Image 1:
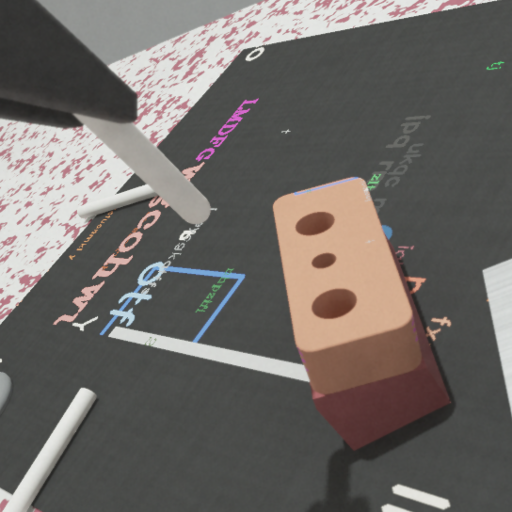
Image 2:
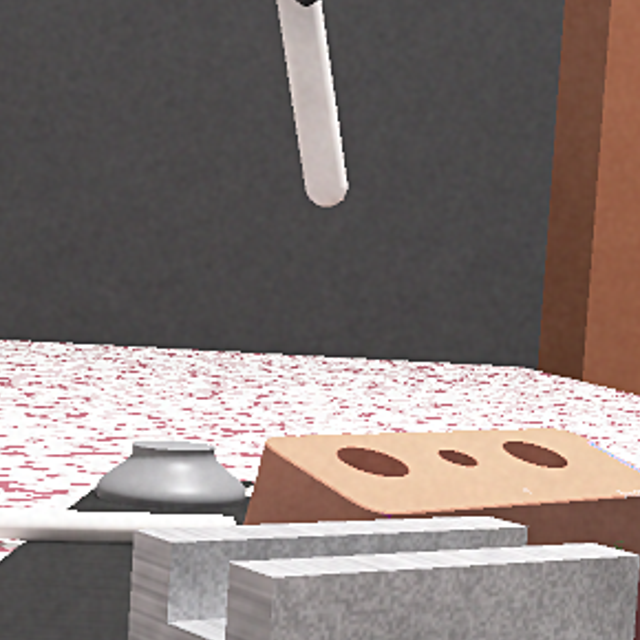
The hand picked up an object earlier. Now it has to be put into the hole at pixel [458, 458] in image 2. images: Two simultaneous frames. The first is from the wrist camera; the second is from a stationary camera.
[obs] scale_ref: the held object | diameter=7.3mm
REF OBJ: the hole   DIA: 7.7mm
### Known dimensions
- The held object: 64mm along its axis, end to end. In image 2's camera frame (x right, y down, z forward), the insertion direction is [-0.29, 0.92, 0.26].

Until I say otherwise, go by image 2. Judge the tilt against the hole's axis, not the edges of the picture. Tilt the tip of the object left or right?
Left
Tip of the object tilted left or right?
Right
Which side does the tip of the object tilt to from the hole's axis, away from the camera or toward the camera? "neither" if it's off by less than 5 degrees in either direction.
neither
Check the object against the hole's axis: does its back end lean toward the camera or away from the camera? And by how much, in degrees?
Toward, 2 degrees
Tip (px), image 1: [203, 217]
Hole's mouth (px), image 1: [323, 260]
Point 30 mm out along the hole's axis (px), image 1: [298, 174]
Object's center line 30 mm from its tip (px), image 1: [124, 139]
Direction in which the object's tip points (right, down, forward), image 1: [0.36, 0.41, 0.84]
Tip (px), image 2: [329, 205]
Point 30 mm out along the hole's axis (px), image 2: [502, 305]
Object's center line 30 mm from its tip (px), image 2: [303, 33]
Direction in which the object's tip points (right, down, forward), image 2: [0.09, 0.94, 0.33]
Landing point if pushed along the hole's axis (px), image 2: [276, 408]
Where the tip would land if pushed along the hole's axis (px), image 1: [251, 332]
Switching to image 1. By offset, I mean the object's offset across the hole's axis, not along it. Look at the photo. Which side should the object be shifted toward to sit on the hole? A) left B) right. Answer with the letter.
B
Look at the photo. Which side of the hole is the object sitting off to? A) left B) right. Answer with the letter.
A
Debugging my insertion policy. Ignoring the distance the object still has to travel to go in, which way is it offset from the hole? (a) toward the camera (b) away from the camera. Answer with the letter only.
a
